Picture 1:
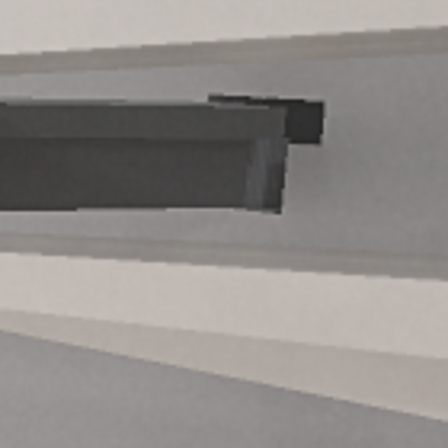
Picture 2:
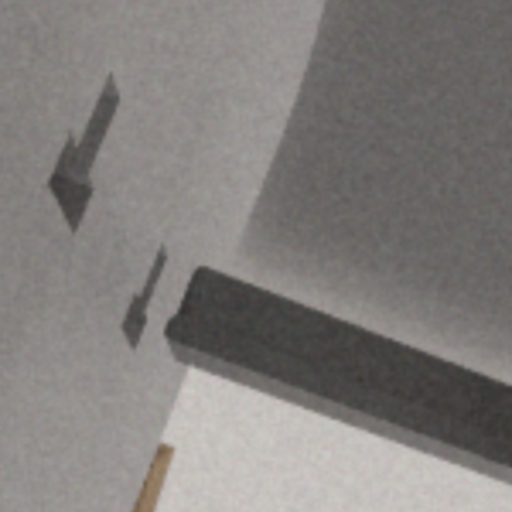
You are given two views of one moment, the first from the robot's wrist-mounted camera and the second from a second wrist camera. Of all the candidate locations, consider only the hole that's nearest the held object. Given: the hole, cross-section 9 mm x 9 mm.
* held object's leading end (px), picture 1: (233, 154)
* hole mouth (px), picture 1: (259, 154)
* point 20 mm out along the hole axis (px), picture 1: (79, 154)
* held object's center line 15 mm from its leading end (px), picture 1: (98, 154)
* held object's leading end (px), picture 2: (181, 307)
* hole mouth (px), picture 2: (146, 294)
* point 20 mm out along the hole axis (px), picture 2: (361, 376)
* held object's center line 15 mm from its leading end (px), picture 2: (342, 368)
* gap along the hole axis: 0.31 cm
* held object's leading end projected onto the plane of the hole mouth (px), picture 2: (146, 294)
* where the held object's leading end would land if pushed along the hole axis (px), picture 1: (260, 154)
